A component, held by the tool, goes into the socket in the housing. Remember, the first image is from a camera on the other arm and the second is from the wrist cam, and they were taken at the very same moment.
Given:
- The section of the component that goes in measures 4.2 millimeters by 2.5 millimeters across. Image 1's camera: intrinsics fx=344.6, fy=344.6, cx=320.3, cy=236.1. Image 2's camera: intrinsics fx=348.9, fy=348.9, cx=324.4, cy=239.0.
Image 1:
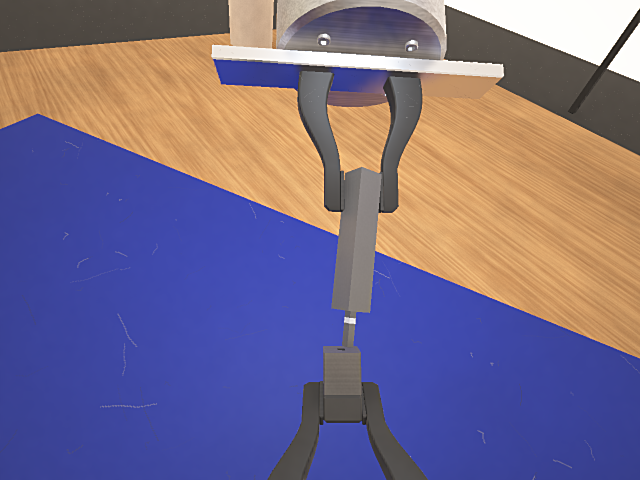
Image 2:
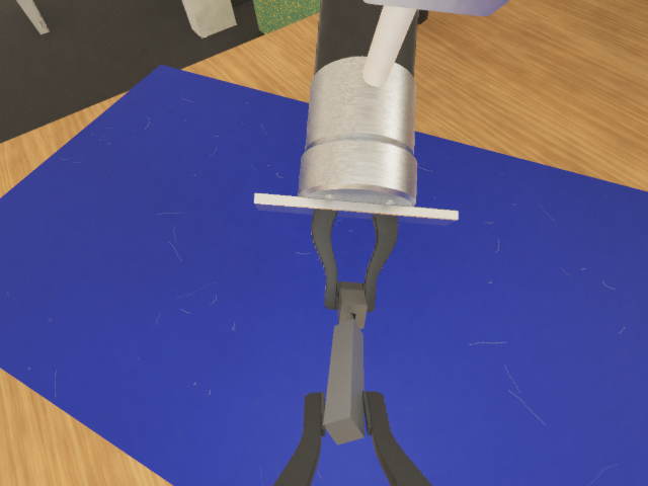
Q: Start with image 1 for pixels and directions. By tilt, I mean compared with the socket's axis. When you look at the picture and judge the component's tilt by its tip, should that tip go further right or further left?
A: The tip should go further right.
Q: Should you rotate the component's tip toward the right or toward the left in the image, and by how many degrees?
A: Toward the right, 6°
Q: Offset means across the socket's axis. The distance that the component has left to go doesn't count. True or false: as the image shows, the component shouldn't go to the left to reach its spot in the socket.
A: False
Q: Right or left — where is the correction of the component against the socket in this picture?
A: Left
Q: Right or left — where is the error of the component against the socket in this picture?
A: Right
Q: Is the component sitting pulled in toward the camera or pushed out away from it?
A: Pulled in toward the camera, 2 mm.
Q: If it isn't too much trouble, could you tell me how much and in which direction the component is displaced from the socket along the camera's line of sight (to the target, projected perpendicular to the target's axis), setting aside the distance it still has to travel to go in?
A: 2 mm toward the camera
